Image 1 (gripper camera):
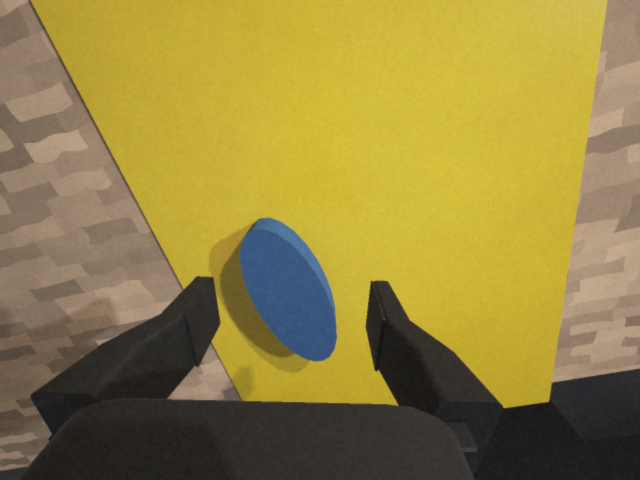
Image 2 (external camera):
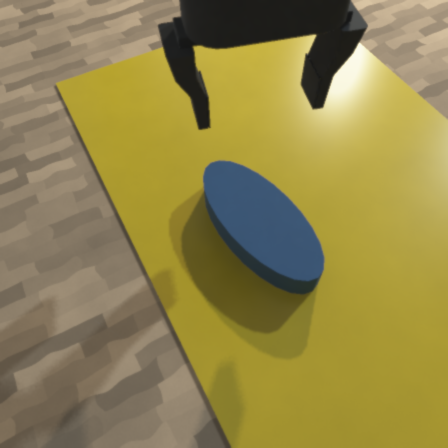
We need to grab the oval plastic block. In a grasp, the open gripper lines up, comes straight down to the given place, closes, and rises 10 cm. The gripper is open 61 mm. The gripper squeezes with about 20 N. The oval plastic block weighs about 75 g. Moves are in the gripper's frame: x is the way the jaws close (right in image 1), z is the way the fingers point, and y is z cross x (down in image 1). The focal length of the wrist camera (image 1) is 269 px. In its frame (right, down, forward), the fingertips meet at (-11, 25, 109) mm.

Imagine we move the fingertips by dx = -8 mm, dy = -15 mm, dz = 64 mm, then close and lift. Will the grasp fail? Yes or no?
Yes

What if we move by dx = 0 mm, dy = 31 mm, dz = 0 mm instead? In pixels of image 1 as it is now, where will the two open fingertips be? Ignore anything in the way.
(226, 357) and (361, 360)

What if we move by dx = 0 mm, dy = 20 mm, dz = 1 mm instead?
(224, 336) and (362, 340)
